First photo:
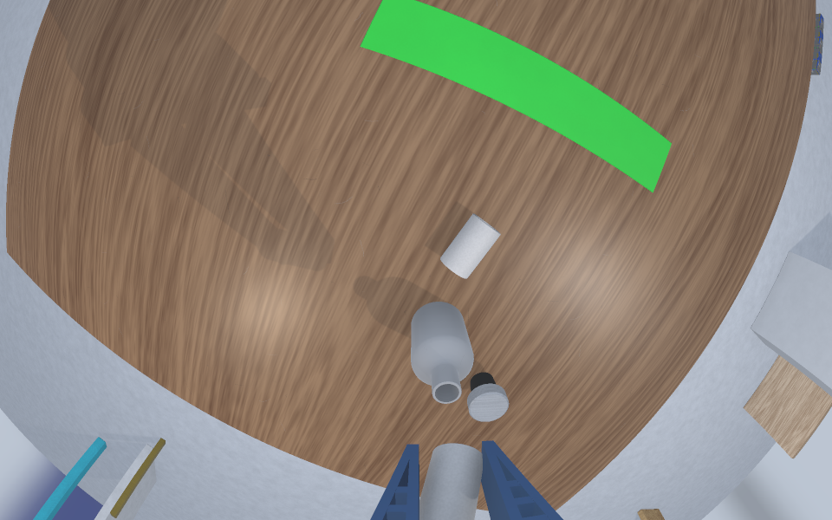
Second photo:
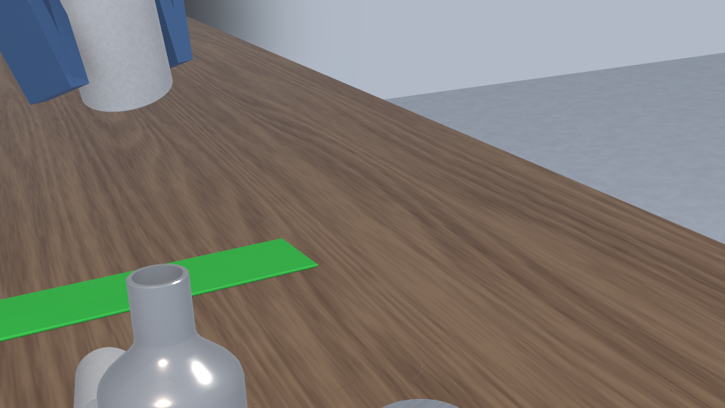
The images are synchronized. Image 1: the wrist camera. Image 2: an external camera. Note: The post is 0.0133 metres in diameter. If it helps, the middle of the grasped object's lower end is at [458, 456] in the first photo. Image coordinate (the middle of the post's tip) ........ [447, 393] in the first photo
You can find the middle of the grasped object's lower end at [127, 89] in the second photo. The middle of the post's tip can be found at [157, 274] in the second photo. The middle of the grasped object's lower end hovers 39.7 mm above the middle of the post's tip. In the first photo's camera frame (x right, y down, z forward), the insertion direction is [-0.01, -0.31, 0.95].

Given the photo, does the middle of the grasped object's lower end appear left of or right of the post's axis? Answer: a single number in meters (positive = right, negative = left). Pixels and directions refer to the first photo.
0.001
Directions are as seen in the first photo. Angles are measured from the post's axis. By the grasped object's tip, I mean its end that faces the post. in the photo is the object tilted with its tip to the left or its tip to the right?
right
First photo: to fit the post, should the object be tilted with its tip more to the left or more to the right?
left
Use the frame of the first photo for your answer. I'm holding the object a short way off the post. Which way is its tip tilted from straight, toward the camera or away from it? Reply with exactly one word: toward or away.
toward
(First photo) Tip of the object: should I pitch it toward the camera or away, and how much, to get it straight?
Away, 8°
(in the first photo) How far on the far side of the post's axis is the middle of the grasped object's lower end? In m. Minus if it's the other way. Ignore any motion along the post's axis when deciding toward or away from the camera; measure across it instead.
-0.003
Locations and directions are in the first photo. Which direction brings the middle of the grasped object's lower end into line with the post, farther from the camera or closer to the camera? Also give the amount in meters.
farther, 0.003 m
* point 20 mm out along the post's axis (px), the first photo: [451, 424]
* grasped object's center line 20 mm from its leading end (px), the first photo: [447, 505]
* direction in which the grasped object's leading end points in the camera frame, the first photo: [0.24, -0.46, 0.86]
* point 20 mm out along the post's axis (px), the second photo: [145, 185]
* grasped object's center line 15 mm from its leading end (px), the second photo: [110, 21]
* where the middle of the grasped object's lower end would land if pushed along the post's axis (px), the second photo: [151, 271]
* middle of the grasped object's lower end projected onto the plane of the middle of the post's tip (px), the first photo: [448, 388]
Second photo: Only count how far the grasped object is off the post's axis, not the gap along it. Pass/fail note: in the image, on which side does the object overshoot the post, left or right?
Left
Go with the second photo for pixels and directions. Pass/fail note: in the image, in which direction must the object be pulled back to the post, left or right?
Right
